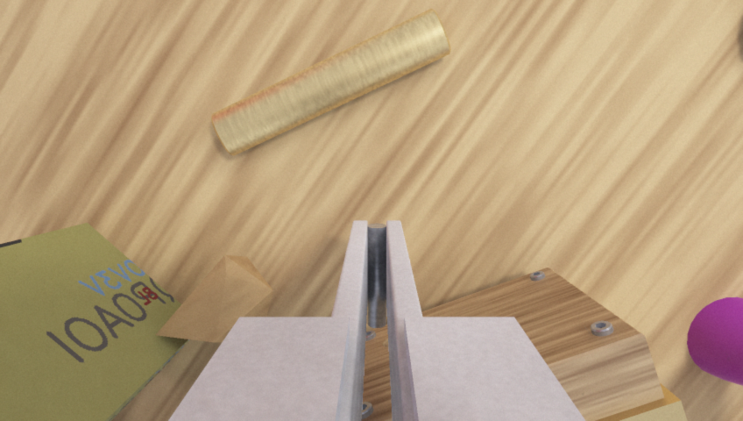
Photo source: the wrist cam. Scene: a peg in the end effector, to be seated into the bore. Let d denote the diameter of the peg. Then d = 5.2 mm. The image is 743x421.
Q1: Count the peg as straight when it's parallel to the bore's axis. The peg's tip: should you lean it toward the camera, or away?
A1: toward
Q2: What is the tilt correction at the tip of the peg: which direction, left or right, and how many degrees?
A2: Right, 20°
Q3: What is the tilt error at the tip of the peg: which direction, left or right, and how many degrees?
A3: Left, 20°
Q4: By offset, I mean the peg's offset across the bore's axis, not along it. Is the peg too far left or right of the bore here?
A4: left
